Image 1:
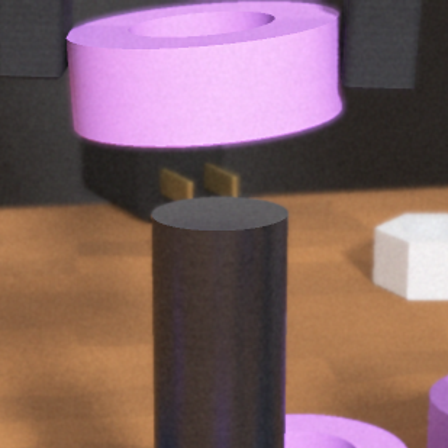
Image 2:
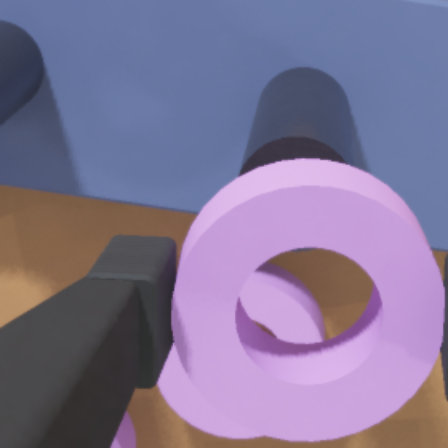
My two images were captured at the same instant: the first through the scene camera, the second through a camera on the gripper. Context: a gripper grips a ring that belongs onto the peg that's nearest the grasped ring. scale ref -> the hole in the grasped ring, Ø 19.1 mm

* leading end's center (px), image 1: [207, 117]
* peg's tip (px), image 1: [219, 213]
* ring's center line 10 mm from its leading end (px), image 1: [202, 41]
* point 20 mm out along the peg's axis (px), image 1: [219, 57]
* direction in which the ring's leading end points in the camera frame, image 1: [0.09, 0.93, 0.35]
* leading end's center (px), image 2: [305, 280]
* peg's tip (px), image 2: [295, 194]
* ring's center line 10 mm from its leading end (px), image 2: [308, 309]
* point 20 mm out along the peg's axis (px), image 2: [291, 242]
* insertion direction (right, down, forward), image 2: [0.02, -0.24, 0.97]
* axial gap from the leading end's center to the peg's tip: 10.6 mm
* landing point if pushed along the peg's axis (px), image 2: [307, 253]
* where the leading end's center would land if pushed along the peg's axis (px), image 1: [207, 196]
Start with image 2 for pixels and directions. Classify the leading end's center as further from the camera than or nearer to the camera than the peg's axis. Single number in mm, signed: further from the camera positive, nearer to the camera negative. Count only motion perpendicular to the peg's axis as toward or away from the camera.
+8.9
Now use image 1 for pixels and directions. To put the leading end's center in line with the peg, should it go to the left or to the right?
right
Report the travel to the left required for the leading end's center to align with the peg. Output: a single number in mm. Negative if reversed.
-1.6
